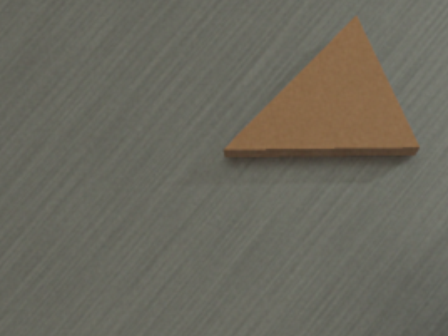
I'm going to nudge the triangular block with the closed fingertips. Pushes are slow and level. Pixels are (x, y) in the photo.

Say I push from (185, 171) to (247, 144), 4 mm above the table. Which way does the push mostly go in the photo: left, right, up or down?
right

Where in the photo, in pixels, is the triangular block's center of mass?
(332, 107)

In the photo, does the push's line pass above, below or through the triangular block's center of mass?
Through it

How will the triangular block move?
It slides along with almost no turn.
